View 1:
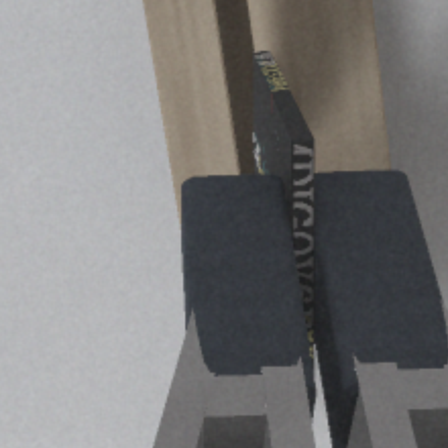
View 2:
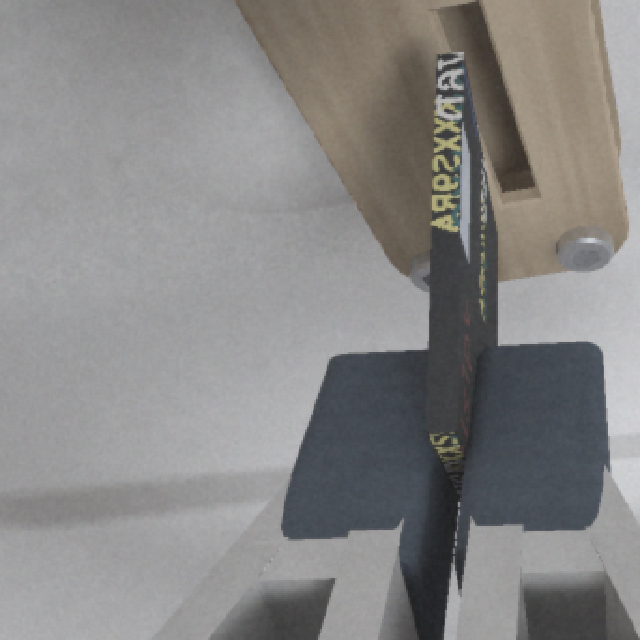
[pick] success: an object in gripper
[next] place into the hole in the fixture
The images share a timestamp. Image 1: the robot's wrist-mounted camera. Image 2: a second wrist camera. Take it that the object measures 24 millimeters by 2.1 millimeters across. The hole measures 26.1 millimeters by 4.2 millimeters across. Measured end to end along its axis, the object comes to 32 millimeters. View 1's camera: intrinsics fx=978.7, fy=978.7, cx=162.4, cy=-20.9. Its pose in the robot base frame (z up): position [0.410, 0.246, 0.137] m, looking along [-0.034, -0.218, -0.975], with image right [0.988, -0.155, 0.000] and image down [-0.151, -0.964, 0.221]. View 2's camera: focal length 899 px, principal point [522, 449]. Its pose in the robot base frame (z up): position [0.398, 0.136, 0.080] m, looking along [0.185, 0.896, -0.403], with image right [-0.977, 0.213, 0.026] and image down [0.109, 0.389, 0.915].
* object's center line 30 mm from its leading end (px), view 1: [300, 254]
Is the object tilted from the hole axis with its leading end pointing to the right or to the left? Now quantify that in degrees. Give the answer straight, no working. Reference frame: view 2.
right, 1 deg
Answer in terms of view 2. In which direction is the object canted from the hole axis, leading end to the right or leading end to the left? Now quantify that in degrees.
right, 1 deg
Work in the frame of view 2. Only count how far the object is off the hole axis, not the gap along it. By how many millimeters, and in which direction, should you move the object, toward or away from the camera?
4.0 mm away from the camera
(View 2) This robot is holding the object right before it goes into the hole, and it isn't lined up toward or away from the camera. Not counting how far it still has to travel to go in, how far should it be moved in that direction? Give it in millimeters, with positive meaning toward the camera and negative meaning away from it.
-4.0 mm
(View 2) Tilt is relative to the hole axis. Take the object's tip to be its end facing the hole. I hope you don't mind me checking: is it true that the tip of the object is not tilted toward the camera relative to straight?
No
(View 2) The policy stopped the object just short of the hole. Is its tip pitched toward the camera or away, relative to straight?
Its tip is pitched toward the camera.
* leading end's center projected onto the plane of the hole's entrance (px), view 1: [256, 121]
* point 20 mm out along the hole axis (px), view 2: [495, 291]
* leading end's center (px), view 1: [262, 144]
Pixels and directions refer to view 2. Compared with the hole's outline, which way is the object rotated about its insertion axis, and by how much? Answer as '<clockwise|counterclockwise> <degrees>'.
clockwise 7
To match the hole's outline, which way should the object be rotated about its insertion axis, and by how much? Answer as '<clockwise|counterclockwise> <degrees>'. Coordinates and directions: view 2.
counterclockwise 7
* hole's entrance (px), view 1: [244, 91]
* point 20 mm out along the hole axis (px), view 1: [259, 151]
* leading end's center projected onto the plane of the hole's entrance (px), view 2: [471, 87]
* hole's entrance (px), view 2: [492, 118]
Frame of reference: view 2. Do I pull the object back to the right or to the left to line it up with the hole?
right
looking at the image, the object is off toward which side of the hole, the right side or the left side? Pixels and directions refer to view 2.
the left side
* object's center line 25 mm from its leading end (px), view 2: [468, 408]
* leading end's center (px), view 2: [471, 154]
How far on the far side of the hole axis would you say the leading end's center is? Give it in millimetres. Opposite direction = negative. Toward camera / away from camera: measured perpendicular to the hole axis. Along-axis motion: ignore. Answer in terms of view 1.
4.4
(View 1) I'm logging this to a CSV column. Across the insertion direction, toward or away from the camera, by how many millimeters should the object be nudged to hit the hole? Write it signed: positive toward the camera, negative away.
4.4
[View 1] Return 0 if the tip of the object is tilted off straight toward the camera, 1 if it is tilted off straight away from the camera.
1
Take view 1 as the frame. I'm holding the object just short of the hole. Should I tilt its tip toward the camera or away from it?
Toward the camera.
